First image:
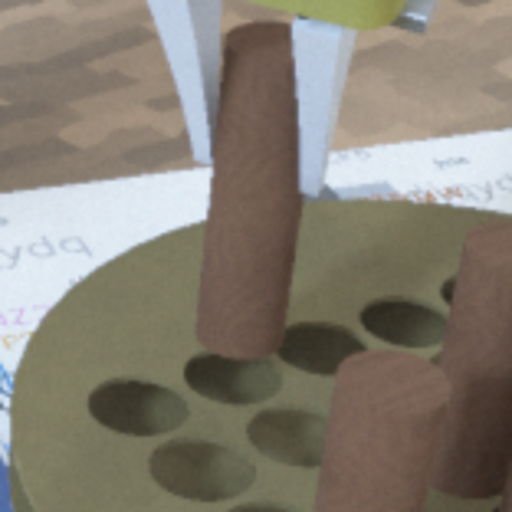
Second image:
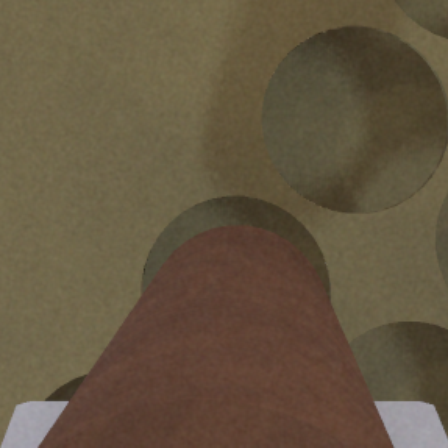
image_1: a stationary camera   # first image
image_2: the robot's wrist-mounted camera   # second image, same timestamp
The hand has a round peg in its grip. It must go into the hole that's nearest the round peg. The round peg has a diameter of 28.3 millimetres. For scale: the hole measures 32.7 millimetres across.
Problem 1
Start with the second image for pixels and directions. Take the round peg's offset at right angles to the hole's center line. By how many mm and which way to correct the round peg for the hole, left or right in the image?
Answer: 0.6 mm left
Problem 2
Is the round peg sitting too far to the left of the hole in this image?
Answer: No
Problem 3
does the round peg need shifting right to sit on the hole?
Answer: no
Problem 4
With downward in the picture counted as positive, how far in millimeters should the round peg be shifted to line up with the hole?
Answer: -1.1 mm
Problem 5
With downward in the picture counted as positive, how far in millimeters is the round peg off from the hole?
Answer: +1.1 mm
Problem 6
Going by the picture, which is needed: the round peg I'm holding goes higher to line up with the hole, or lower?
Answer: higher
